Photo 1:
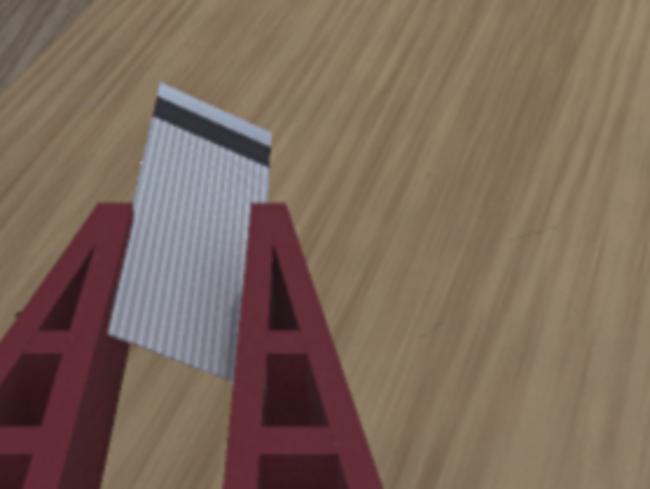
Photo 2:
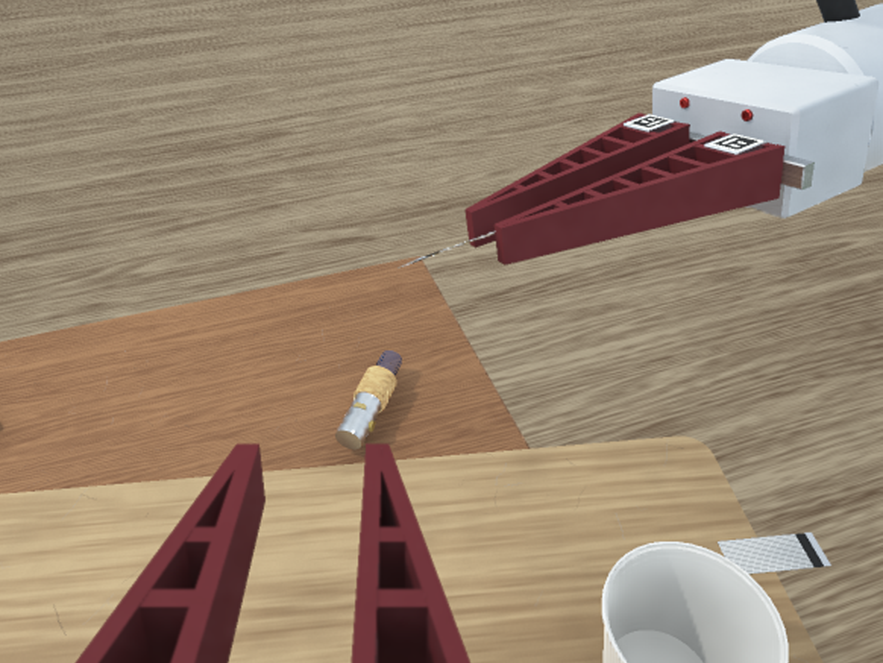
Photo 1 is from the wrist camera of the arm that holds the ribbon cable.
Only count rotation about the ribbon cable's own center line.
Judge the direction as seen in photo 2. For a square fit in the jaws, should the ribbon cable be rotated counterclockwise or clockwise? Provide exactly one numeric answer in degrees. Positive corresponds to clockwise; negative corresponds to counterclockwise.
30

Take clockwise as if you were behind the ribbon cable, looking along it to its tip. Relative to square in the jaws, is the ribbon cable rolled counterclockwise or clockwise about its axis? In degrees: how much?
clockwise, 30°
